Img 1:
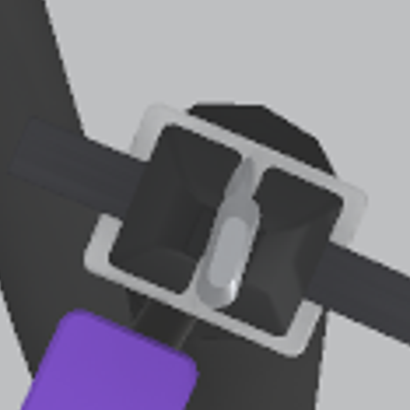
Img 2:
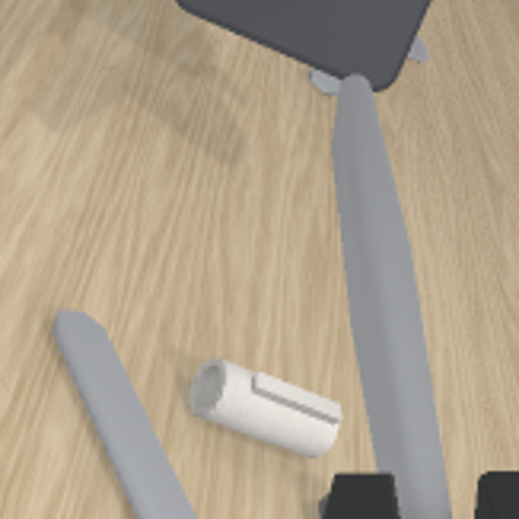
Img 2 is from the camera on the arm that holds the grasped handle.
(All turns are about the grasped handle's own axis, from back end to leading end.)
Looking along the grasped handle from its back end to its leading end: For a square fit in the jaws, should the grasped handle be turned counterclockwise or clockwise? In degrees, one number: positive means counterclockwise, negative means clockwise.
+6
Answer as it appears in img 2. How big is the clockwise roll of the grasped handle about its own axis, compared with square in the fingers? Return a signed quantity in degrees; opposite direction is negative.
+6
